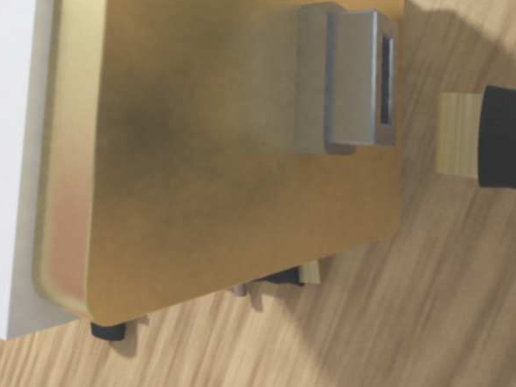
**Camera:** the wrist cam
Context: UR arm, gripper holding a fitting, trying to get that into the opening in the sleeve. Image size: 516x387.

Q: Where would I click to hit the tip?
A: (438, 131)

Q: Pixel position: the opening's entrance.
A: (386, 80)

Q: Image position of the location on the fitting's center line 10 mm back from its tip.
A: (513, 139)

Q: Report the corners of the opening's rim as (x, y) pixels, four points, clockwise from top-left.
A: (383, 34), (392, 40), (390, 124), (381, 122)

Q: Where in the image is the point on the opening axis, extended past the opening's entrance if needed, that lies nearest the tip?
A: (434, 79)

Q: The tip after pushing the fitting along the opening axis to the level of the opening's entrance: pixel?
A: (391, 129)

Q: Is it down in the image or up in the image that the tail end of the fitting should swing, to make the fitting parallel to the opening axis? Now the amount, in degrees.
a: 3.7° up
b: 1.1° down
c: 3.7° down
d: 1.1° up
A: a

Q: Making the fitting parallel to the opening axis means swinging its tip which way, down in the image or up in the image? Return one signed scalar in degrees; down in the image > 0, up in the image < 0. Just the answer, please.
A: 3.7

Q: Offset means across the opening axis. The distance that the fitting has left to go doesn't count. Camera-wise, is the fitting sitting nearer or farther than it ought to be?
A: farther

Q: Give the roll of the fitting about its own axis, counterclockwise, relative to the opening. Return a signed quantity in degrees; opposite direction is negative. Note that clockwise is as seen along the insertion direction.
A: 6.1

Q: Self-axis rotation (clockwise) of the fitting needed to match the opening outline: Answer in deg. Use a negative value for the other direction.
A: 6.1
